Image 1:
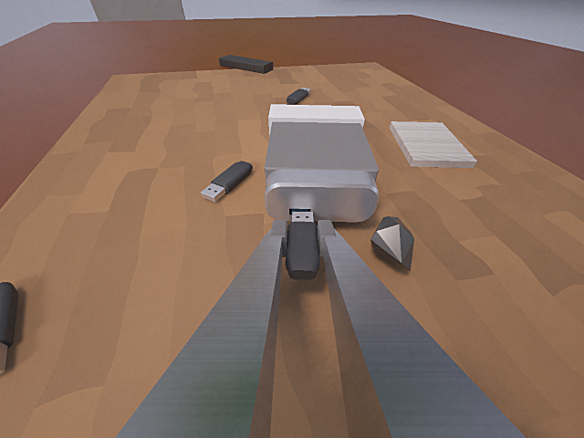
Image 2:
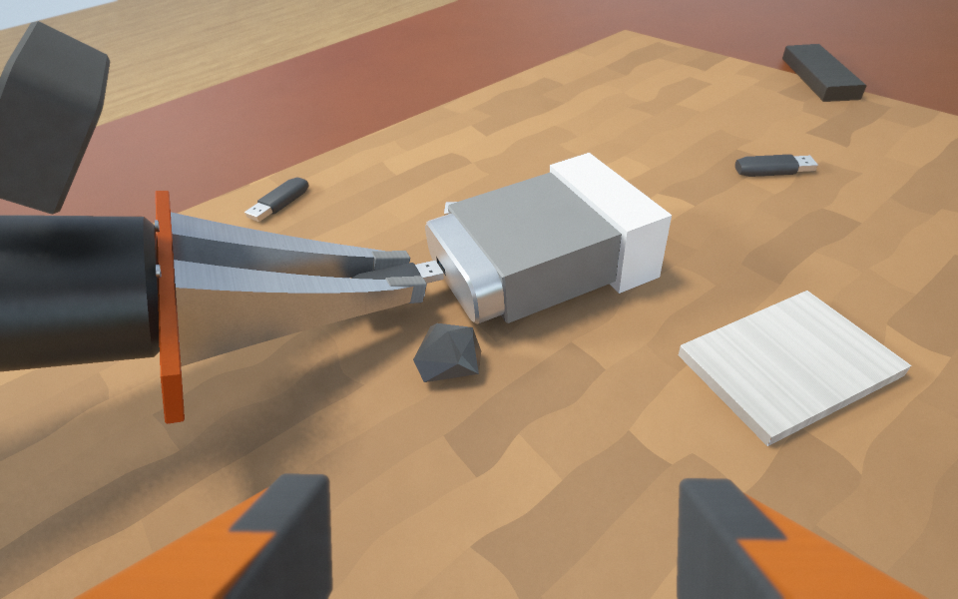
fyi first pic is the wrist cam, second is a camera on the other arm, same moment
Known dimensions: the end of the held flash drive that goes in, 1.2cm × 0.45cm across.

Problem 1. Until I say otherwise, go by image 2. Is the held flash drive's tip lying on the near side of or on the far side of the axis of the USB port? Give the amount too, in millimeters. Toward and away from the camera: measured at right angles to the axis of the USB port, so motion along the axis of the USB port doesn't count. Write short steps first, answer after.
Image 2: tip at (439, 269), USB port at (440, 266)
Image 1: tip at (302, 214), USB port at (299, 212)
Let g be the gap along the axis, d the offset away from image 2's camera, and s the offset downward in image 2
s ≈ 1.6 mm
In image 2 it looks 1.2 mm out along the axis: 0.98 g + 0.21 d = 1.2
In image 1 it looks 1.6 mm across the axis (right is positive): -0.78 d + 0.62 s = 1.6
Solving: g = 1.4 mm, d = -0.8 mm
Final answer: 0.8 mm to the near side

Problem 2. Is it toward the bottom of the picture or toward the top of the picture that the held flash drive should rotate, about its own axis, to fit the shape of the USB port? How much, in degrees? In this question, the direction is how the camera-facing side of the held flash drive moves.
1° down
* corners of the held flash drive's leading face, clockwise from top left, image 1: (292, 211), (312, 211), (312, 217), (292, 217)
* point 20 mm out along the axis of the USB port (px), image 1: (300, 237)
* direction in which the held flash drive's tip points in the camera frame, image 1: [0.02, -0.60, 0.80]
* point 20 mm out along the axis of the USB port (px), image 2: (404, 278)
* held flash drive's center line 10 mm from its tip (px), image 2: (421, 273)
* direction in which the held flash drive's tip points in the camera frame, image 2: [0.92, -0.23, 0.33]
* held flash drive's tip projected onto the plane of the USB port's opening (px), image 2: (442, 268)
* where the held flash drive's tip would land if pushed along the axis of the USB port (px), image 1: (302, 212)

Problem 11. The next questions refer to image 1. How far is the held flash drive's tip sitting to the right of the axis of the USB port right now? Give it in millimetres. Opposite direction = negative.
+1.6

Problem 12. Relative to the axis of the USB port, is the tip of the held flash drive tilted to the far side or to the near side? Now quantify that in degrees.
8° to the far side

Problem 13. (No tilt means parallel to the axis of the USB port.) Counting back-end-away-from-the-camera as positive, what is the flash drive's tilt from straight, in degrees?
-8 degrees
